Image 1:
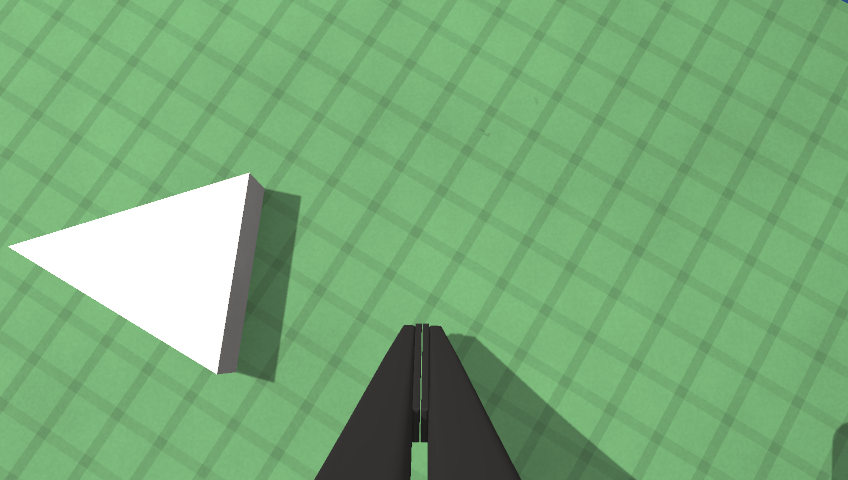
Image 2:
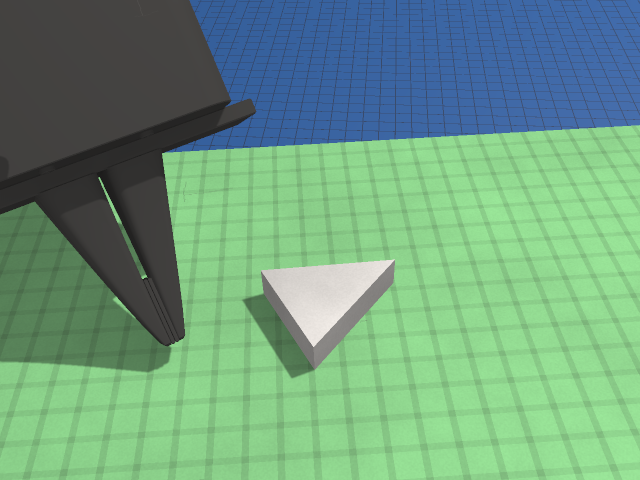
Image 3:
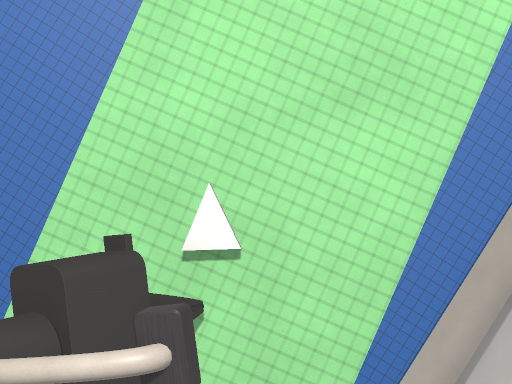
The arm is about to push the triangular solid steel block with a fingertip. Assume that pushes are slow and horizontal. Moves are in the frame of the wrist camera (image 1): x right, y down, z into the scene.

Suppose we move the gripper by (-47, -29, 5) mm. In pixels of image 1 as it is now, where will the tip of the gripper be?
(217, 207)

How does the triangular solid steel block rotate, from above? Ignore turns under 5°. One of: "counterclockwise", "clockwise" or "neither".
counterclockwise
